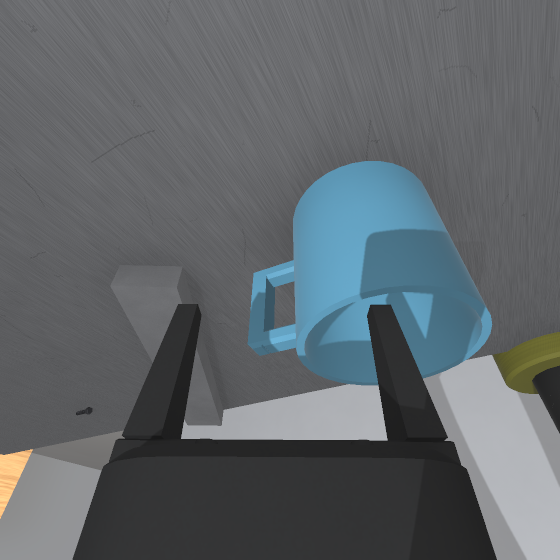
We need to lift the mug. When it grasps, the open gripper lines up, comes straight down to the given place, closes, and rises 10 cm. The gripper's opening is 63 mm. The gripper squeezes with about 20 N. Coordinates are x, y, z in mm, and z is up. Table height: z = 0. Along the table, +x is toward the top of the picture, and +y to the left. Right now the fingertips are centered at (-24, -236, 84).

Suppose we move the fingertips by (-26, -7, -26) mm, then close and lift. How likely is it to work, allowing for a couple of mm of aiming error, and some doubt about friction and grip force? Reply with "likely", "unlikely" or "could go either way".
likely

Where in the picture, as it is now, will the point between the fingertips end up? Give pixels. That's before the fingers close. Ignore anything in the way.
(297, 299)

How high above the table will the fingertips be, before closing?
58 mm

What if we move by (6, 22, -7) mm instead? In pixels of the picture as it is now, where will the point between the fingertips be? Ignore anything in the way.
(225, 284)

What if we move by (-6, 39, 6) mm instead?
(178, 330)

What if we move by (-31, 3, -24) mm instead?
(277, 307)

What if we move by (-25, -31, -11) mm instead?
(351, 322)

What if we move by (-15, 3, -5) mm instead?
(276, 321)

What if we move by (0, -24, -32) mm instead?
(339, 249)

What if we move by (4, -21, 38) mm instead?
(356, 406)

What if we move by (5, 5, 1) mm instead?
(269, 303)
